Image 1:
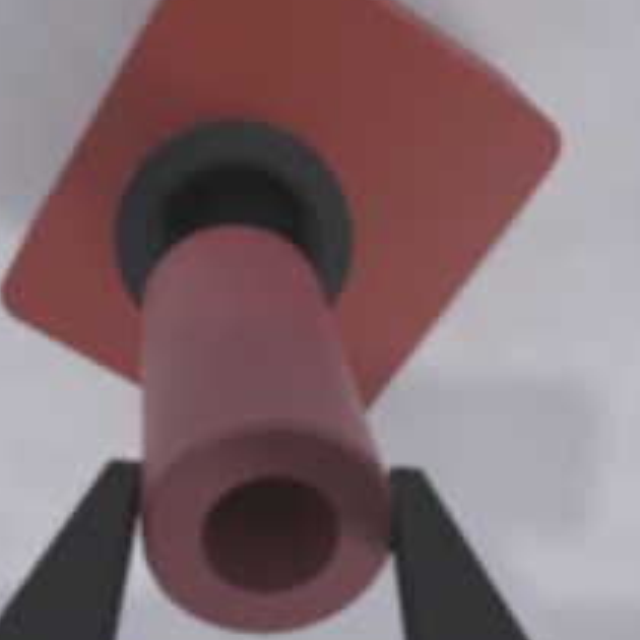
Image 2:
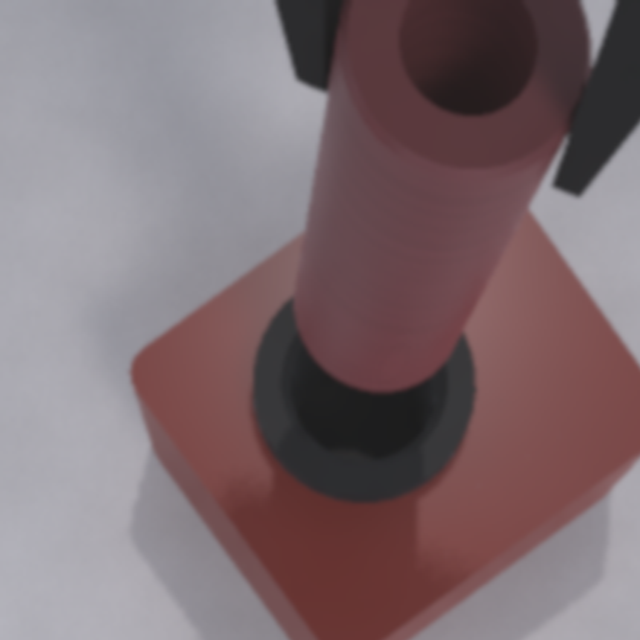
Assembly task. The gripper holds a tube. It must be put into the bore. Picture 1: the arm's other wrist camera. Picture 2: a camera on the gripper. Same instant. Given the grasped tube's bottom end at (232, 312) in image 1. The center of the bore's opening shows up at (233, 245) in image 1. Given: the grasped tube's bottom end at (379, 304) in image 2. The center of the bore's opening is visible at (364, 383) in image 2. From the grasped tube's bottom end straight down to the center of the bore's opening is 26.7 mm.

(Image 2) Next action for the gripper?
Swing the tube's tail end 4° left, pivoting on its leading end. Then push it straight in.
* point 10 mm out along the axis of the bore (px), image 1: (233, 268)
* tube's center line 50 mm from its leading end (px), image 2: (460, 67)
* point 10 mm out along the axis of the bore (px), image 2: (369, 356)
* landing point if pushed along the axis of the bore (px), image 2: (364, 383)
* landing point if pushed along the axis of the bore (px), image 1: (233, 245)
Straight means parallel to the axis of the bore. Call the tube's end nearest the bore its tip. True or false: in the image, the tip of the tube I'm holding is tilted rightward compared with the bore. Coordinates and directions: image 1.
False
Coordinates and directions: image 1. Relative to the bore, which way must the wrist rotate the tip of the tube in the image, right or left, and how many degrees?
Right, 4 degrees
